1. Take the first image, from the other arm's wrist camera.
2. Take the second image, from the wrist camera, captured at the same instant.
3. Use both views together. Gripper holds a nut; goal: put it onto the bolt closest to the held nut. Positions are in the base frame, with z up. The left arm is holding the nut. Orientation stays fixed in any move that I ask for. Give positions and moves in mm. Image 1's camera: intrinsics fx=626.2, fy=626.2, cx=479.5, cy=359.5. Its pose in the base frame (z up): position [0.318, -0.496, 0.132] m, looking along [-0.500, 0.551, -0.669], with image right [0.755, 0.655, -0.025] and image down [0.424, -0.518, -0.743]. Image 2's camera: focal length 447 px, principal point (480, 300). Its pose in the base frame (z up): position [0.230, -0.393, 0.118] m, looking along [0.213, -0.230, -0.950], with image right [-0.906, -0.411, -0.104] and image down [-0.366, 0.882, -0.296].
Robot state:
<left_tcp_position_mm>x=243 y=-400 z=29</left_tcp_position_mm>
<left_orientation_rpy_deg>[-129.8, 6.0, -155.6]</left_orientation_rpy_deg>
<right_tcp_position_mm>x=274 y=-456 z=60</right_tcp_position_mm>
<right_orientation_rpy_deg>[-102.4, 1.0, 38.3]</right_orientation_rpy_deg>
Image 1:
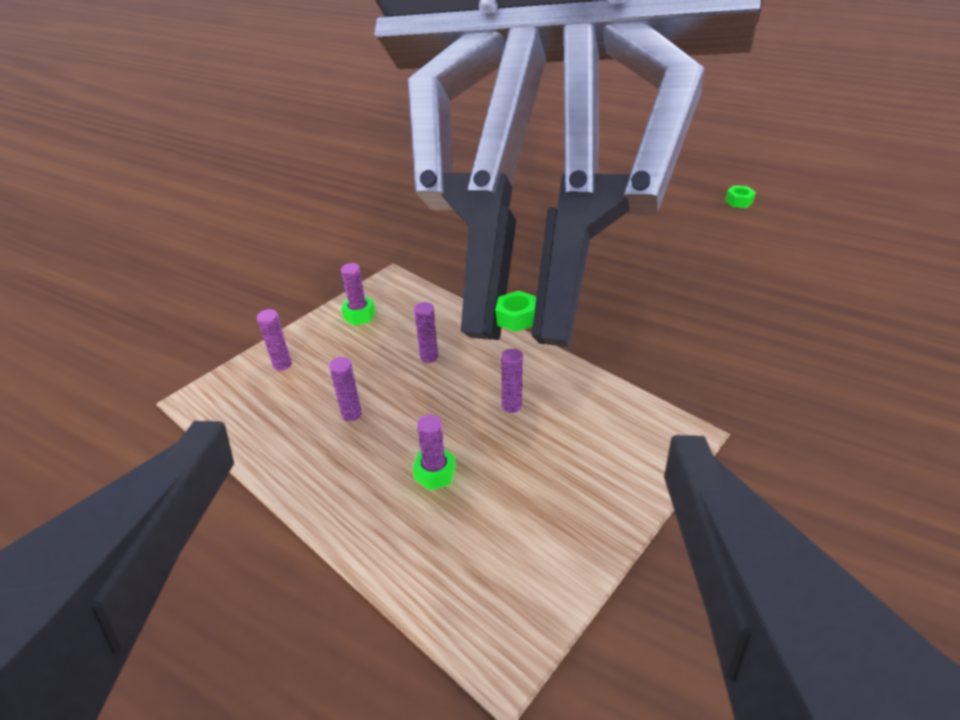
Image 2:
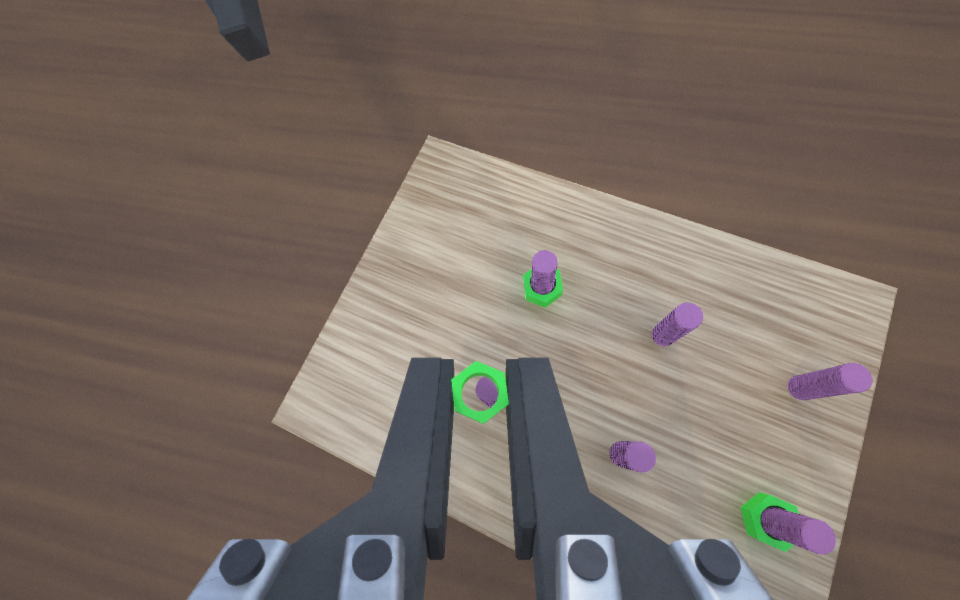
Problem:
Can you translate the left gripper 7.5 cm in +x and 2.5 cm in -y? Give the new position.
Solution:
x=318 y=-425 z=29
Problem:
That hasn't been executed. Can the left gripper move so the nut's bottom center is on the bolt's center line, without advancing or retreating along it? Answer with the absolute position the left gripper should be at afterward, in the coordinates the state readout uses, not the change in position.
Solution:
x=243 y=-402 z=29
